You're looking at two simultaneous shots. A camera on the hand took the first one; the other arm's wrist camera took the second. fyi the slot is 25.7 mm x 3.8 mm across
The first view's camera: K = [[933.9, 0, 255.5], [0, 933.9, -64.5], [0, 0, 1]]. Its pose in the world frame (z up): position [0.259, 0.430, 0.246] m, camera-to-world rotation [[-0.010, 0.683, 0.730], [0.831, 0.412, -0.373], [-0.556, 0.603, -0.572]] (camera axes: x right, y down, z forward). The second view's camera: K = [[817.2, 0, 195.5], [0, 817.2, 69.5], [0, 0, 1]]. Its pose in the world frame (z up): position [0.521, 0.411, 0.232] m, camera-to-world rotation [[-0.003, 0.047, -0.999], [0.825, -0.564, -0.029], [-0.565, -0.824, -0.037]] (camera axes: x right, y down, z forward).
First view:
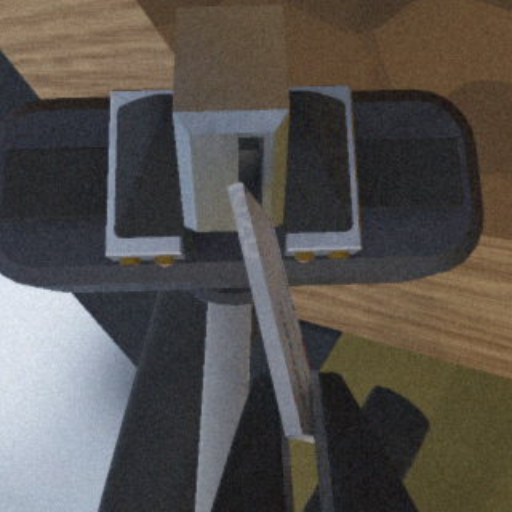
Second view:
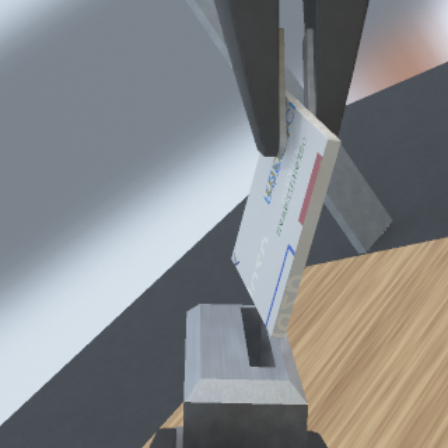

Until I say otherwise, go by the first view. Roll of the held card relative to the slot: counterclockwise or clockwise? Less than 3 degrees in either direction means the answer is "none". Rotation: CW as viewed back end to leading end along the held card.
counterclockwise

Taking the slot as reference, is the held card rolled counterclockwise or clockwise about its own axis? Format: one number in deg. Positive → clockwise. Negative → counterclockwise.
-13

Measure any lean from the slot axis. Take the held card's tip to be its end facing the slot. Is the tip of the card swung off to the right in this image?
No.

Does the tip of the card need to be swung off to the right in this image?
Yes.

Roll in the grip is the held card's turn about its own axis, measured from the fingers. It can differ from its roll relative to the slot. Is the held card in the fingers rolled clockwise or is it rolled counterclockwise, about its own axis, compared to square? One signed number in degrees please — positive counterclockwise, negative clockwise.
12

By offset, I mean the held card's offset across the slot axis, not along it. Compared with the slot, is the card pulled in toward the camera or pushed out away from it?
Pulled in

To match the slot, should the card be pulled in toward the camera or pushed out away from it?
Pushed out

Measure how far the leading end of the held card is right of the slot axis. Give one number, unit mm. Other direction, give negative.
-0.1

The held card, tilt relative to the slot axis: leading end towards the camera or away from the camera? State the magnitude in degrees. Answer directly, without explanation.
11 degrees towards

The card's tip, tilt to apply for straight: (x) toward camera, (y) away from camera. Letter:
y

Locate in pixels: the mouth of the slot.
(250, 180)

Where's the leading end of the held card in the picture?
(251, 204)

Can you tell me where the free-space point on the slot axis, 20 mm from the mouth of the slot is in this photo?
(255, 309)

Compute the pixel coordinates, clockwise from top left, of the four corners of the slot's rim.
(238, 137), (264, 136), (261, 218), (239, 218)

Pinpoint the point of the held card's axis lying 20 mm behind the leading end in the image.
(285, 343)

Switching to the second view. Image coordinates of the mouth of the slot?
(256, 334)

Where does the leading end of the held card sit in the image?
(255, 295)

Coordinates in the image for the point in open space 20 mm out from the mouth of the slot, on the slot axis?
(259, 210)

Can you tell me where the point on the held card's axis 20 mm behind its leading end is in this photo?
(286, 183)

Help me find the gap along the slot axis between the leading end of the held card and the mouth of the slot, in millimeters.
5.4

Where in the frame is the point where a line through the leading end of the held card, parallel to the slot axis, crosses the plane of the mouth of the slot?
(254, 328)

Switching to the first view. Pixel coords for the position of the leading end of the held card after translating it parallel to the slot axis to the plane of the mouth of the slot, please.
(250, 171)

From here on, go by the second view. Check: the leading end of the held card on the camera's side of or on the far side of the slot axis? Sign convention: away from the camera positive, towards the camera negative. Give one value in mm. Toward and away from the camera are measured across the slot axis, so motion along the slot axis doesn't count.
2.6

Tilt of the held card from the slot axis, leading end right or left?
left

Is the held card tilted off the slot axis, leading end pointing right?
no
